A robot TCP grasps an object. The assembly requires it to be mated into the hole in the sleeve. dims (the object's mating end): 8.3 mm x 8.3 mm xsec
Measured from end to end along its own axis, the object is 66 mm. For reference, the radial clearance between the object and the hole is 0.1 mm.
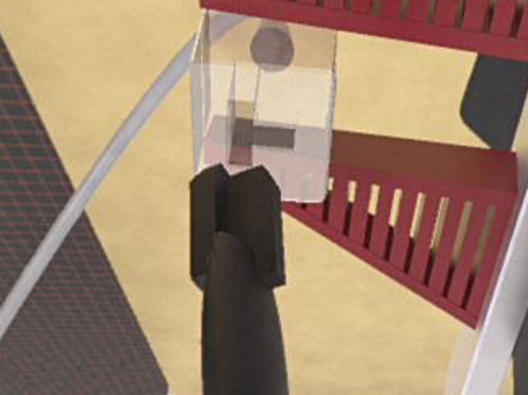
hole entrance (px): (261, 137)
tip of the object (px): (240, 178)
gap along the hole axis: 16.6 mm
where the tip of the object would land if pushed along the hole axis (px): (251, 102)
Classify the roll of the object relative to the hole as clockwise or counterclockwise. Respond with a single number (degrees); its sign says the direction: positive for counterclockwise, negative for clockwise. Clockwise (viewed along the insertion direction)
27
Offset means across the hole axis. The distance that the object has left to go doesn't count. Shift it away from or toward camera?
Away
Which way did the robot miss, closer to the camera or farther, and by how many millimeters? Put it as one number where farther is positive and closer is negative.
-4.1 mm
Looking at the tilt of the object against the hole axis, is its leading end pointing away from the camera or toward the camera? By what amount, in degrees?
toward, 16°
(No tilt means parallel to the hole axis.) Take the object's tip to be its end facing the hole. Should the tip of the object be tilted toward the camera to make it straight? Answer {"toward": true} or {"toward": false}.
{"toward": false}
